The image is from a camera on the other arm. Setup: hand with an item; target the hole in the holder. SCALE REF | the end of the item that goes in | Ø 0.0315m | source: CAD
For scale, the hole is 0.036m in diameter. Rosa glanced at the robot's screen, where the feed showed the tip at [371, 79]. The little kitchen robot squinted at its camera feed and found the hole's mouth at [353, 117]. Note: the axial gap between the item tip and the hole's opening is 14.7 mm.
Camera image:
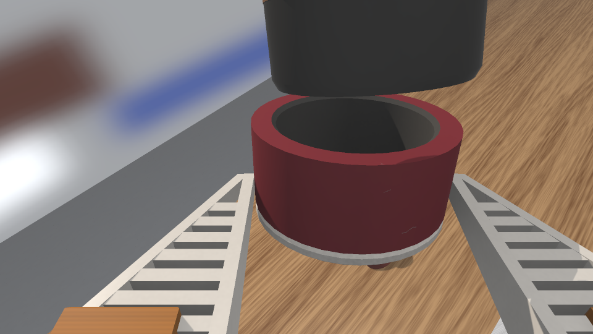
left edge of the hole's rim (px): [277, 113]
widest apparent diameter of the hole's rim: 159 px
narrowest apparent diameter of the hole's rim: 56 px
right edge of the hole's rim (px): [434, 122]
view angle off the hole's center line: 70°
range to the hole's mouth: 8.7 cm
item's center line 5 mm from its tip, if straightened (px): [374, 46]
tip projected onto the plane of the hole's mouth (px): [363, 161]
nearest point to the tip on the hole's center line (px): [358, 52]
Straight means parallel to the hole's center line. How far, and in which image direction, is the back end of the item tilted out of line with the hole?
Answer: 7° to the left
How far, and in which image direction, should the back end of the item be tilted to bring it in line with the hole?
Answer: 7° to the right
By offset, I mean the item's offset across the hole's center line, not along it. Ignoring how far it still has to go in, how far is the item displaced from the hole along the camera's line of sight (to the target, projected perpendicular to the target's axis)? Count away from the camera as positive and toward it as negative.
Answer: -22.0 mm
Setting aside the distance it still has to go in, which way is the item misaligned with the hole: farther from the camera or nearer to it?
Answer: Nearer
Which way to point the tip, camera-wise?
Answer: Away from the camera.
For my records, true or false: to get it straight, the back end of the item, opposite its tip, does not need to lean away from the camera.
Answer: True
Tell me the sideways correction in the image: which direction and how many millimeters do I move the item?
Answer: Left, 2.7 mm
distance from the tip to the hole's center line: 0.0221 m
